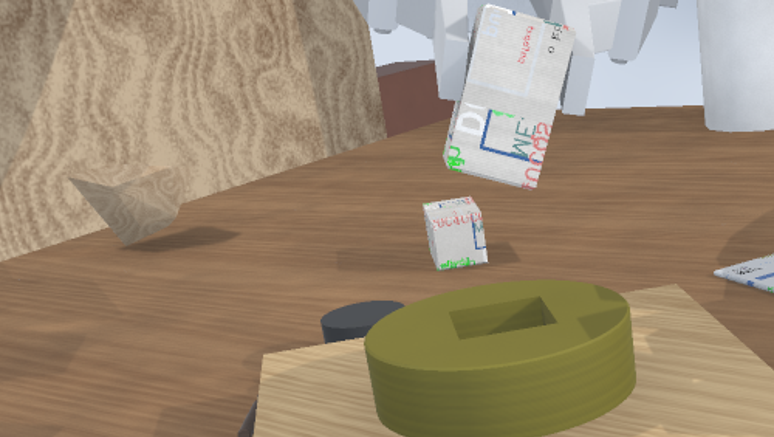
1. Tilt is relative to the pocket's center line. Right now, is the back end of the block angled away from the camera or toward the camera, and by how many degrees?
Away from the camera, 5 degrees
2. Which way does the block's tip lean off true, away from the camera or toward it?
Toward
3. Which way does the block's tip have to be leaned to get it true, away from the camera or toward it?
Away
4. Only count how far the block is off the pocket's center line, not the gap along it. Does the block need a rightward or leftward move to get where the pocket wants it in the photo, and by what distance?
Leftward, 1.3 mm
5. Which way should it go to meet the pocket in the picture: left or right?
Left
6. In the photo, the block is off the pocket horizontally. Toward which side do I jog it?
The left side
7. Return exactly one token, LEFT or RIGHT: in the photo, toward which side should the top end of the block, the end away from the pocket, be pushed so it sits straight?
LEFT
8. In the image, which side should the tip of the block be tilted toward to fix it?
Right
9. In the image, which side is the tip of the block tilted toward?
Left
